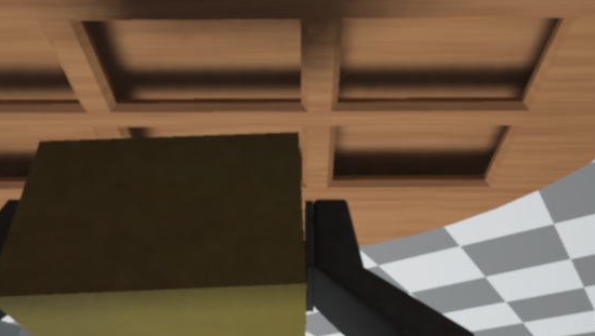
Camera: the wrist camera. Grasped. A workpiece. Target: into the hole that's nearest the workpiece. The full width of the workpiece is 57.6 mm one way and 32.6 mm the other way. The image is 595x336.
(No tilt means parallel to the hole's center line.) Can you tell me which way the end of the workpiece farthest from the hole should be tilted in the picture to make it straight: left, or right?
Left

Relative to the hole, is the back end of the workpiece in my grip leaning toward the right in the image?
Yes

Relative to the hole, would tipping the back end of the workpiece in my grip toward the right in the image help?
No

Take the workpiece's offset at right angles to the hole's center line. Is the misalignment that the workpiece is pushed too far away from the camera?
Yes
